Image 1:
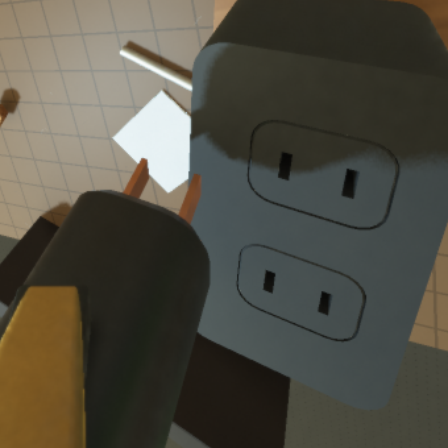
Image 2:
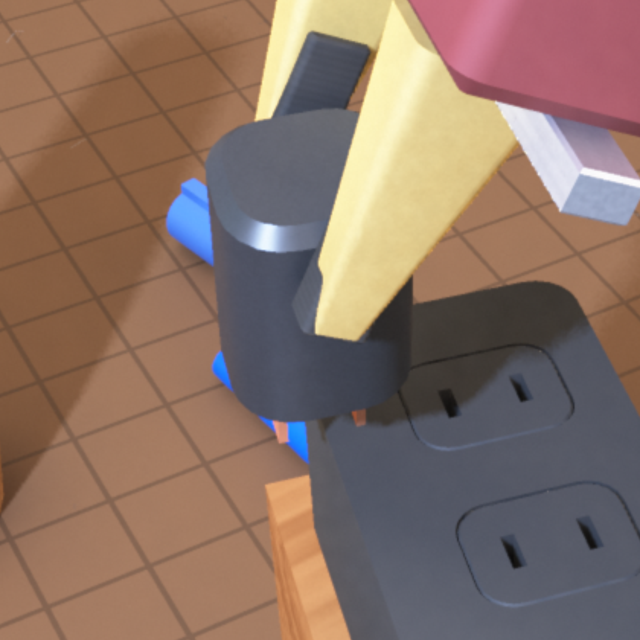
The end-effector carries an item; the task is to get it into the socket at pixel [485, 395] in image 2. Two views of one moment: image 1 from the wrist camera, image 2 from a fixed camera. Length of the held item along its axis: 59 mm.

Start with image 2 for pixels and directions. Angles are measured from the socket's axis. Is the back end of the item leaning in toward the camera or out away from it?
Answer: toward

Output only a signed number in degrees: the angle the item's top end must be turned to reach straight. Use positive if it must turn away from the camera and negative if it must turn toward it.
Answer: 9

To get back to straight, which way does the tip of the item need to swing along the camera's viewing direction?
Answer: Toward the camera

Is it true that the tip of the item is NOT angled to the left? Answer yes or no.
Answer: no

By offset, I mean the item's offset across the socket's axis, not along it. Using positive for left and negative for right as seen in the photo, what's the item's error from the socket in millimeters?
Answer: +28 mm

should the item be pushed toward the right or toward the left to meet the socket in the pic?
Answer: toward the right

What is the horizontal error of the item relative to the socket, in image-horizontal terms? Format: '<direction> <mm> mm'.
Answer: left 28 mm

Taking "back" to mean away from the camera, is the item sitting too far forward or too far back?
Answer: too far forward
